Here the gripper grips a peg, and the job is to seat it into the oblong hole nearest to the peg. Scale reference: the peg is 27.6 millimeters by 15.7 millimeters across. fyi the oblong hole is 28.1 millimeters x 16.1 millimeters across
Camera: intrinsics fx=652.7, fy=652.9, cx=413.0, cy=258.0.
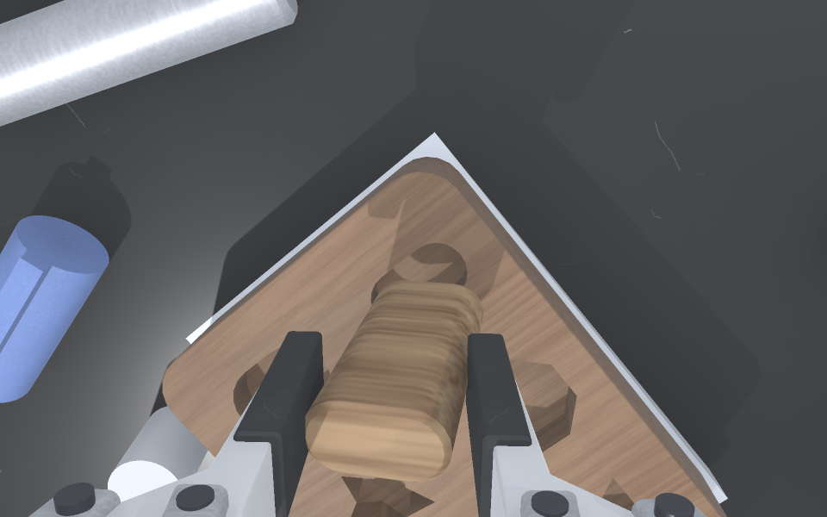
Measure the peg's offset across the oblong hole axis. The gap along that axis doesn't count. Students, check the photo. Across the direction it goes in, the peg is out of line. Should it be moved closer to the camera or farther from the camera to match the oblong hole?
Closer

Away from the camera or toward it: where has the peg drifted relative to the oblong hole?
Away from it

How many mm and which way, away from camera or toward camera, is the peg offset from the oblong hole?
3 mm away from the camera.

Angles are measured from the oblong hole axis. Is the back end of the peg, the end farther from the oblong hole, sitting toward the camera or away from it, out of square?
Away from it

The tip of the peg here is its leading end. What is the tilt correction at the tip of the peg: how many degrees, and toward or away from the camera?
8° away from the camera

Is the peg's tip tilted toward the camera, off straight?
Yes.

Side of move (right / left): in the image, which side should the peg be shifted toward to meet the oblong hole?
Left

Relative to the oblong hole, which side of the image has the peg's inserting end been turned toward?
Right

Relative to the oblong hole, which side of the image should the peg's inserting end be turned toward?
Left

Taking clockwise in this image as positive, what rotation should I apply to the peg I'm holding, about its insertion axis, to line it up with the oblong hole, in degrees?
-40°

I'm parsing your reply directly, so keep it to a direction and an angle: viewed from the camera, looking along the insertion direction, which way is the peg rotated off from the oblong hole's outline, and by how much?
clockwise 40°
